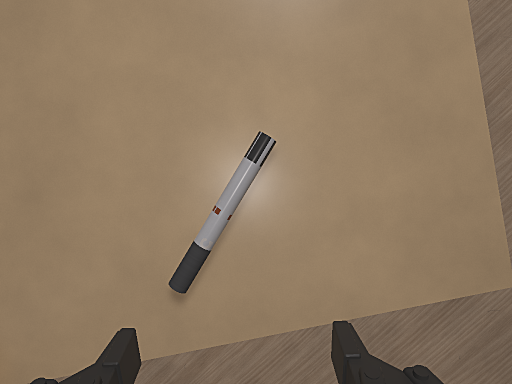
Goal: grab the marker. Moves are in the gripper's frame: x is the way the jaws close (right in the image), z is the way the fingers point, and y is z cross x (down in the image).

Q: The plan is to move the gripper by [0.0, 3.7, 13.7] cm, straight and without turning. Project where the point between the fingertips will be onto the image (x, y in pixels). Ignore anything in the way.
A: [245, 255]

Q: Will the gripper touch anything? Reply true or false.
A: true

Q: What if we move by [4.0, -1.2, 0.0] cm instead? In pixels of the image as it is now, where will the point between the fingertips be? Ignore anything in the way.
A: [340, 313]

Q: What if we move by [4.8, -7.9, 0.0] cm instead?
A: [373, 135]

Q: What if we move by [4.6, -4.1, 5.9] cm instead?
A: [326, 192]
